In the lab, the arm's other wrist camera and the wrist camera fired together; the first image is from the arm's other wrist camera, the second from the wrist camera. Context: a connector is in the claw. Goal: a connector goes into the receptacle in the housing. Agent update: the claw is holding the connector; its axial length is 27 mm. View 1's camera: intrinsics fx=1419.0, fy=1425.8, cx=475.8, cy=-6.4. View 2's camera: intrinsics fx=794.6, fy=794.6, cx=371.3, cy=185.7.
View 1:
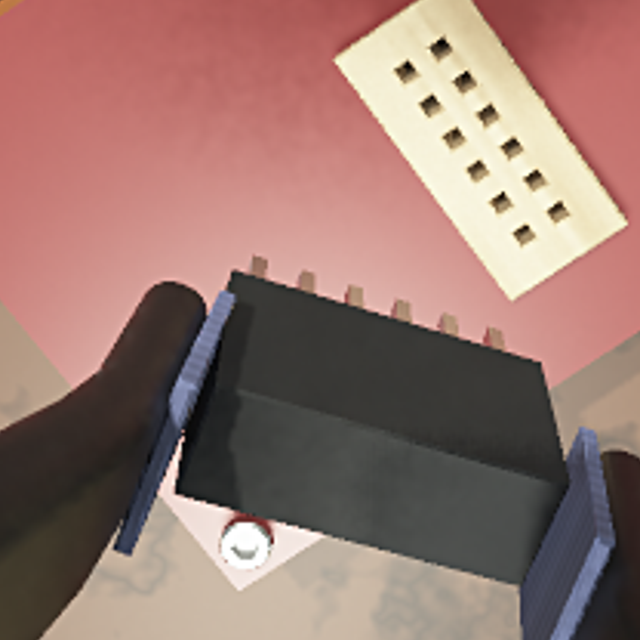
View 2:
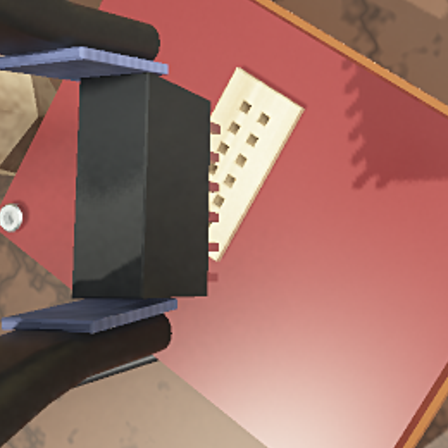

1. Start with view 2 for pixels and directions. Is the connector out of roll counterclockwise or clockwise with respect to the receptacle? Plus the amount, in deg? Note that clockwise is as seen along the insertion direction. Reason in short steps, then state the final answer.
Across its leading end, its midline runs from [200, 282] to [203, 126]
Matched to the receptacle, that would run from [160, 269] to [242, 137]
So it's rolled about 34° counterclockwise
So: 34° counterclockwise
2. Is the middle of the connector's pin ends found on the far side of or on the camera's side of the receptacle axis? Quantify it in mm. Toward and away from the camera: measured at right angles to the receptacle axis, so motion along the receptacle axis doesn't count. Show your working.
View 2: leading end at [201, 203], receptacle at [225, 164]
View 1: leading end at [368, 320], receptacle at [483, 144]
Let g be the gap along the axis, d the offset away from view 2's camera, and s the offset downward in view 2
s ≈ 7.6 mm
In view 2 it looks 3.6 mm out along the axis: 0.49 g + 0.87 d - 0.04 s = 3.6
In view 1 it looks 16.8 mm out along the axis: 0.3 g - 0.82 d - 0.48 s = 16.8
Solving: g = 31.7 mm, d = -13.3 mm
So: 13.3 mm to the camera's side
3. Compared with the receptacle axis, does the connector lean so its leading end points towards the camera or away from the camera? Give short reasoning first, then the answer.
If it were straight, the connector would be seen about 31° from end-on
It's seen about 28° from end-on
Its back end leans 31 - 28 = 3° towards the camera, so its leading end points away from the camera
So: Away
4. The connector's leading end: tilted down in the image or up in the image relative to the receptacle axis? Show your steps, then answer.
Leading end at [201, 203]
20 mm back along its center line: [138, 190]
If it were straight, that would be at [130, 204]
The difference has a component of 14.3 px up in the image
At about 6.75 px/mm, that's 14.3 / 6.75 = 2.1 mm
Its back end leans asin(2.1 / 20) = 6° that way, so its leading end points down in the image
So: Down
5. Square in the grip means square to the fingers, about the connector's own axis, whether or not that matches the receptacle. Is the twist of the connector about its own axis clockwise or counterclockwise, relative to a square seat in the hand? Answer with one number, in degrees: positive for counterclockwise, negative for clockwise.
0
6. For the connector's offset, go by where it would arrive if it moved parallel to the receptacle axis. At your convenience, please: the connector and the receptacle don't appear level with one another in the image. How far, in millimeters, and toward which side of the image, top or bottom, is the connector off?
Toward the bottom, 7.6 mm
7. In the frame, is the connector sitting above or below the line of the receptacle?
Below
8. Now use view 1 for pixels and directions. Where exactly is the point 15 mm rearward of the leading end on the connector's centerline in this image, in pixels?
[371, 405]
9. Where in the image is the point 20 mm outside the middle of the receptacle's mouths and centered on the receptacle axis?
[488, 200]
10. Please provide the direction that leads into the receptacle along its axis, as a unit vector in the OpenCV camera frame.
[-0.02, -0.20, 0.98]
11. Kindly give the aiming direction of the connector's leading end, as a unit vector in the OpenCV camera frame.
[-0.09, -0.30, 0.95]
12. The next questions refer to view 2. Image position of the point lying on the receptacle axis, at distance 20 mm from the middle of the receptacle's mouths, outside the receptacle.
[173, 160]
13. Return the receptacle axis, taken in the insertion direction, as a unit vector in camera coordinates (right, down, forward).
[0.33, 0.01, 0.95]
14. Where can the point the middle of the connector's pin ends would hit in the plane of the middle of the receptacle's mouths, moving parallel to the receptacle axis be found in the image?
[280, 202]
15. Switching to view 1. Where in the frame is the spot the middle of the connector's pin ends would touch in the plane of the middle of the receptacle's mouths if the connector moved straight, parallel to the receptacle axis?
[381, 212]
